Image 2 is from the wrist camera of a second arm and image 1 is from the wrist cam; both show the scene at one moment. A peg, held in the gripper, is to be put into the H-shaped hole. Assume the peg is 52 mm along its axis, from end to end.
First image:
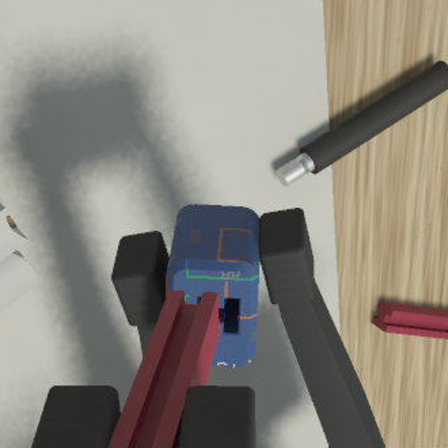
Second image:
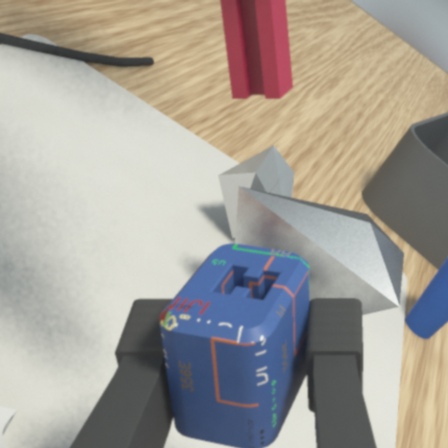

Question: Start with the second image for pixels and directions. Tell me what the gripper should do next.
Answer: Tilt the peg's tail end 4 deg to the right and 6 deg nearer to the camera, pivoting on its leading end. Roll it 3 deg clockwise, as seen from its tail end. Move the peg 4.6 mm to the left and 19.6 mm nearer to the camera. Then slide it straight in.
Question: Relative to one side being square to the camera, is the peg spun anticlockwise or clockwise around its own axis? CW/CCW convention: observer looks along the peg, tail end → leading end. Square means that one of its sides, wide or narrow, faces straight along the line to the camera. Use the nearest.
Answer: Clockwise
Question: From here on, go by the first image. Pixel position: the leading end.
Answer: (194, 312)
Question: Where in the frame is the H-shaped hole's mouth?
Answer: (217, 316)
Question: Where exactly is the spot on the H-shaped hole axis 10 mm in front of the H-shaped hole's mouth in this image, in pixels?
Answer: (214, 343)
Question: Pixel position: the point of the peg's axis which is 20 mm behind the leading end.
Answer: (174, 374)
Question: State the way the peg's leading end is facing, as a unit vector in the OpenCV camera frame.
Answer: [0.10, -0.52, 0.85]
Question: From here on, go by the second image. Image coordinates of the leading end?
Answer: (263, 93)
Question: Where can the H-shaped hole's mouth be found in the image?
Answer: (246, 280)
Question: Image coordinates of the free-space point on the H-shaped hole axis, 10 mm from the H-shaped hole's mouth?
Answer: (243, 231)
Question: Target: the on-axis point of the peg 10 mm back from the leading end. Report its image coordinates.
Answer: (257, 35)
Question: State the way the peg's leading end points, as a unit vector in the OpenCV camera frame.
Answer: [0.05, 0.90, 0.44]
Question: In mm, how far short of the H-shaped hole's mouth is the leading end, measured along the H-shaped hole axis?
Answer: 27.3 mm
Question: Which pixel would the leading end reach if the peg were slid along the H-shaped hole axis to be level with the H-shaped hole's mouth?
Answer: (268, 225)
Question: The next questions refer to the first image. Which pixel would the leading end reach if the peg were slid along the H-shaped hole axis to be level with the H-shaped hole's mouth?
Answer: (204, 235)
